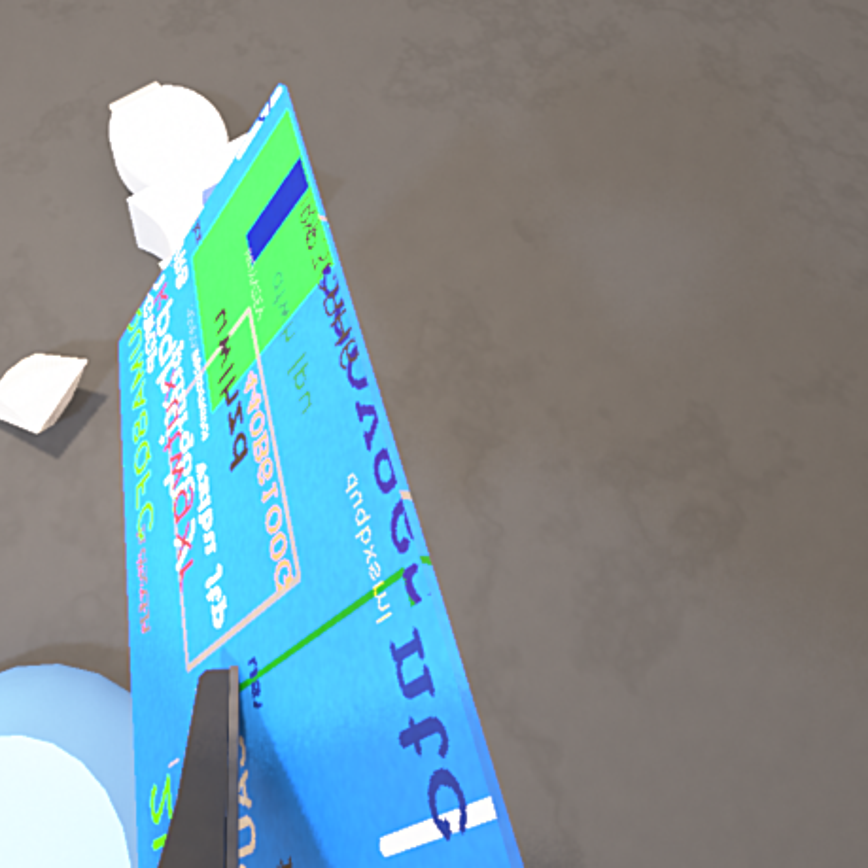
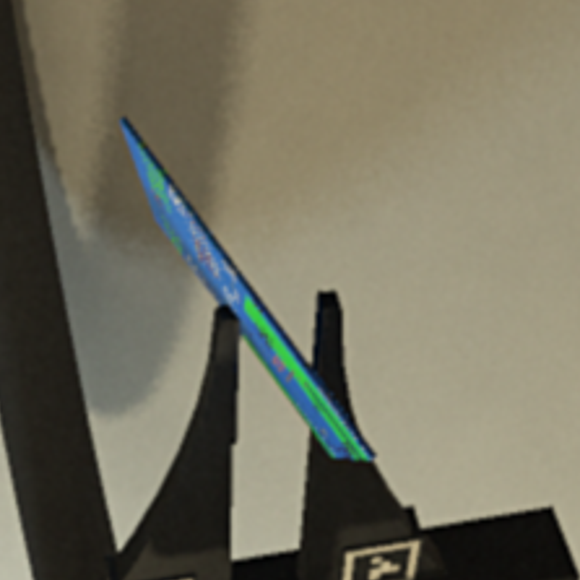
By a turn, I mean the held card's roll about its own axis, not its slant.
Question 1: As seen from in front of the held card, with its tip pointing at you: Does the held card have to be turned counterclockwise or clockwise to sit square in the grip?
Clockwise

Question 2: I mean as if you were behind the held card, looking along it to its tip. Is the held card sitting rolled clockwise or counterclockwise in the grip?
Clockwise

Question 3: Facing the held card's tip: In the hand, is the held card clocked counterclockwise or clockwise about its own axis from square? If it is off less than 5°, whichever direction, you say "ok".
Counterclockwise

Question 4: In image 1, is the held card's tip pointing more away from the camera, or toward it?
Away
